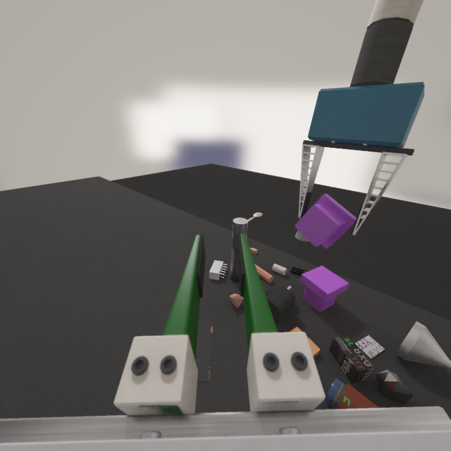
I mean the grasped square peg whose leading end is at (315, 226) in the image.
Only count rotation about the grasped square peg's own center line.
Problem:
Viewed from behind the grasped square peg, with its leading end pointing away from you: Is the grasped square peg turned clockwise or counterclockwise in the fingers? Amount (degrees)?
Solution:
Counterclockwise, 26°
